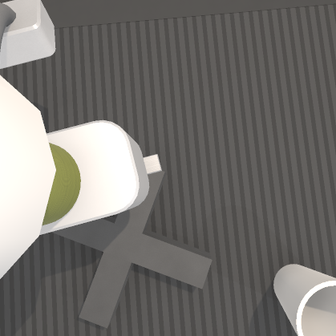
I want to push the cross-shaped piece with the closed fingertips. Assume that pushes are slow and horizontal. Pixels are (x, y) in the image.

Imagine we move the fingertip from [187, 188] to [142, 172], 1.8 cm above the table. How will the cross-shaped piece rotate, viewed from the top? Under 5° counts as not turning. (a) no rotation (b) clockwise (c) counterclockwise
c
